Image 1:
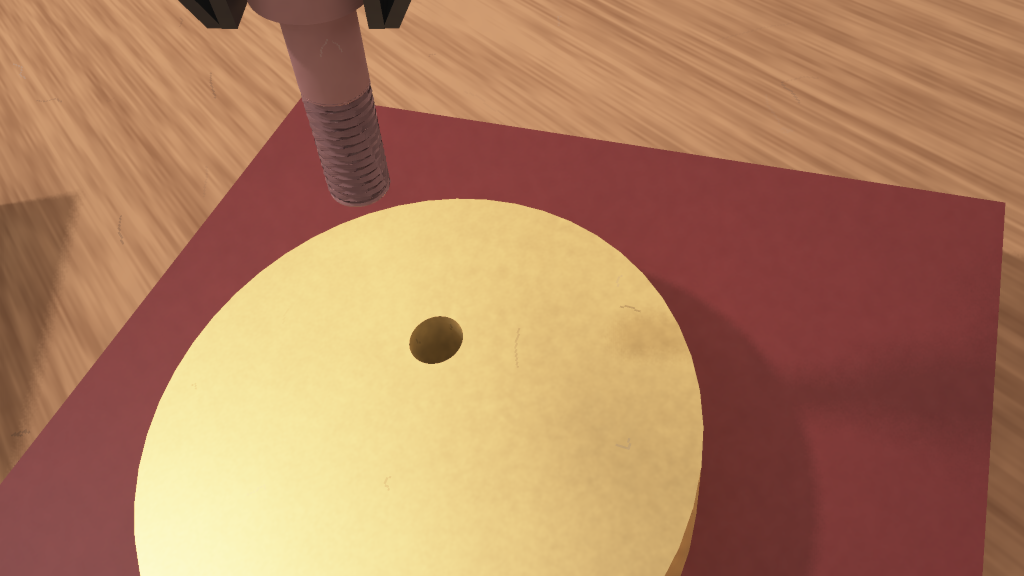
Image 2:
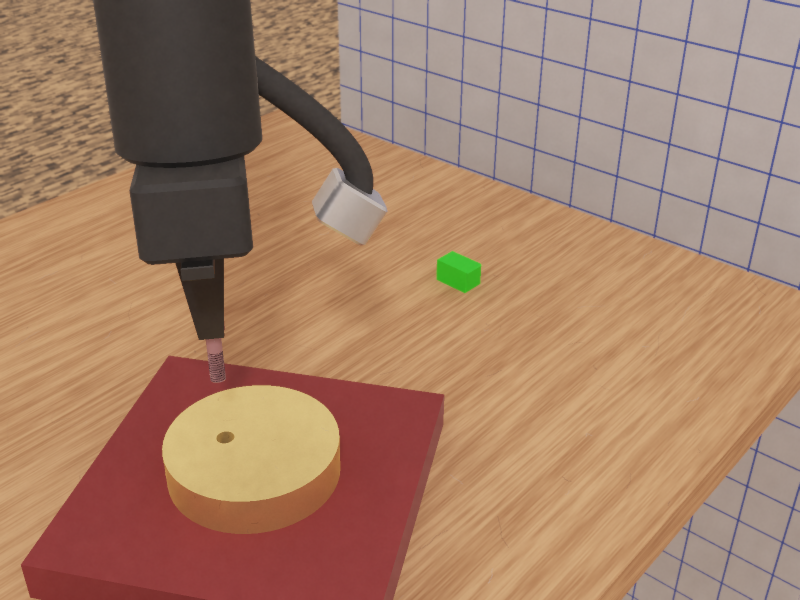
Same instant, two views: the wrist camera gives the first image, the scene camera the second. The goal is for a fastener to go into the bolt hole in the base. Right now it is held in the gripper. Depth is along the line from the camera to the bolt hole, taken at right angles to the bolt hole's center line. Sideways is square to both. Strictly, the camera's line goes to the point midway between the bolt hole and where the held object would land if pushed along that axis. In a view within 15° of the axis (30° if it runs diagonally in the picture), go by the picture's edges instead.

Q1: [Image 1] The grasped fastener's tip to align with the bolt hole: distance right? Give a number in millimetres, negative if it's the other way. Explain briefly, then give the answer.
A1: Tip at (359, 186), bolt hole at (436, 339)
Gap along the axis ≈ 38.3 mm
Pushed straight in, it lands at (436, 338)
Its miss has a component of 0.4 px right
Scale that way ≈ 5.87 px/mm
Offset = 0.4 / 5.87 = 0.1 mm
Answer: -0.1
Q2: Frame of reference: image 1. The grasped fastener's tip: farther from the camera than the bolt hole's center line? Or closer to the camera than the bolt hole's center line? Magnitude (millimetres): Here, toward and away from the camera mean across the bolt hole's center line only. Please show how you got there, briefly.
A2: Image 1: tip at (359, 186), bolt hole at (436, 339)
Image 2: tip at (218, 379), bolt hole at (225, 437)
Let g be the gap along the axis, d the offset away from image 1's camera, and s the offset to the right in image 1
s ≈ 0.1 mm
In image 1 it looks 22.1 mm out along the axis: 0.57 g + 0.82 d = 22.1
In image 2 it looks 29.3 mm out along the axis: 0.76 g - 0.25 d + 0.59 s = 29.3
Solving: g = 38.5 mm, d = 0.2 mm
Answer: farther, 0.2 mm
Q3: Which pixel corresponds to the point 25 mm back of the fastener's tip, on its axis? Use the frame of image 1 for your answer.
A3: (317, 12)
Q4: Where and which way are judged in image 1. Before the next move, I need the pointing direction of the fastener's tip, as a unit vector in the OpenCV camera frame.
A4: [0.00, 0.58, 0.81]
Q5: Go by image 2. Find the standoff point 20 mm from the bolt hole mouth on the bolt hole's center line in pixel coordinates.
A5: (221, 407)
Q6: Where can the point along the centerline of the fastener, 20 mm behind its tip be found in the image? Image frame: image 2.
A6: (214, 343)
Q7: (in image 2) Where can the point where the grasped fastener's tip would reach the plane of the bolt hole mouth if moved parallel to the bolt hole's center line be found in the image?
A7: (225, 437)
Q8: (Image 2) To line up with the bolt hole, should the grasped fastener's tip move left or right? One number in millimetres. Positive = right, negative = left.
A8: +0.2
